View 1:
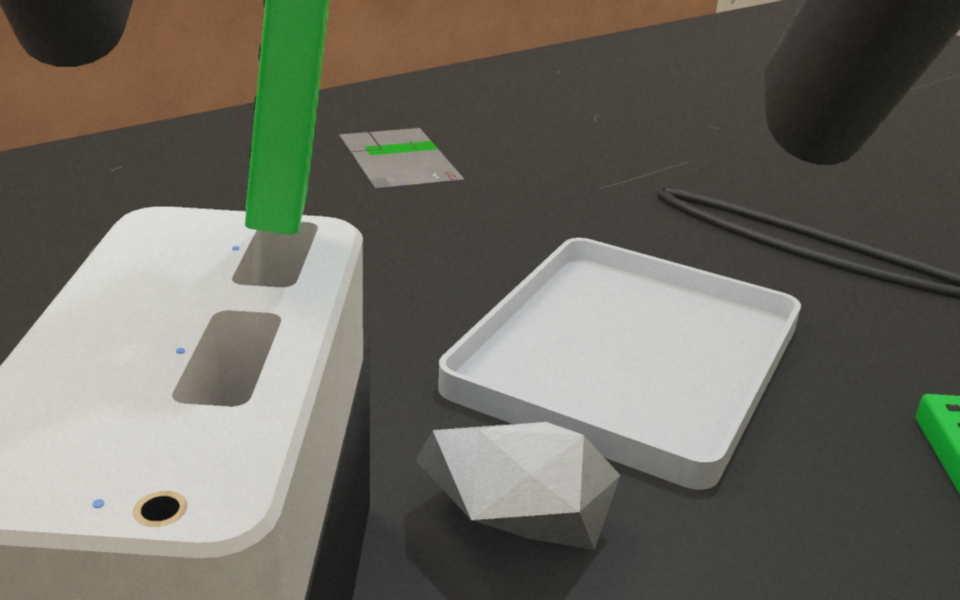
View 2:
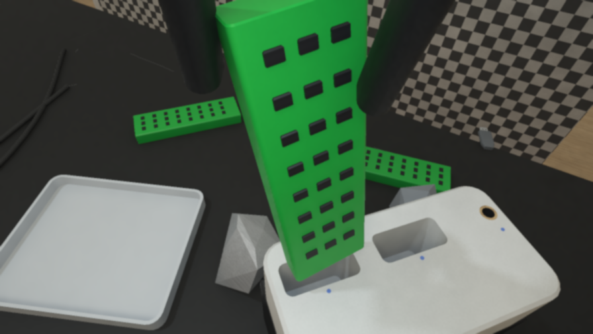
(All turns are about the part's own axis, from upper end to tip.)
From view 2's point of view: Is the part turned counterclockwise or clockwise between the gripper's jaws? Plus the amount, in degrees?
counterclockwise, 29.2°

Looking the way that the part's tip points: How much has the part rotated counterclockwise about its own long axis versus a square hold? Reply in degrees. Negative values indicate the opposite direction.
29.2

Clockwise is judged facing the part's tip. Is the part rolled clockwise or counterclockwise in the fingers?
clockwise

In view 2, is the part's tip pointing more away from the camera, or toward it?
away
